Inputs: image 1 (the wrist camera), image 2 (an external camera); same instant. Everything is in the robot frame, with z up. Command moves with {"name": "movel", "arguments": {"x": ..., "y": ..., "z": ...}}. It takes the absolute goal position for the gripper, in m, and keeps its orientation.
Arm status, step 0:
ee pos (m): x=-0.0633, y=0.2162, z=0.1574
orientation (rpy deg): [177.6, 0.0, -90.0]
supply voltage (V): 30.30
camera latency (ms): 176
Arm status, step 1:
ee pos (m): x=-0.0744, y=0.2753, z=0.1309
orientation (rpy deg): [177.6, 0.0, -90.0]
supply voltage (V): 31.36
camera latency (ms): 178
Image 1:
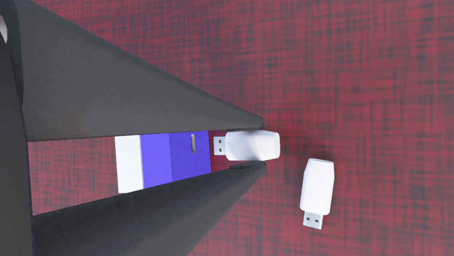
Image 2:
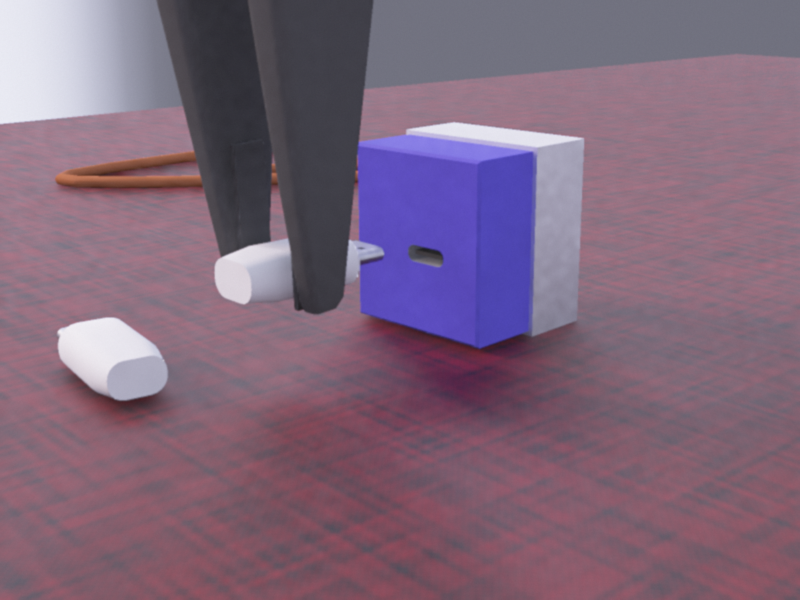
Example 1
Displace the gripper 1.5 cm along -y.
{"name": "movel", "arguments": {"x": -0.0744, "y": 0.2603, "z": 0.1309}}
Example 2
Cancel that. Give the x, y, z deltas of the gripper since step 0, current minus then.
x=-0.0111, y=0.0591, z=-0.0265
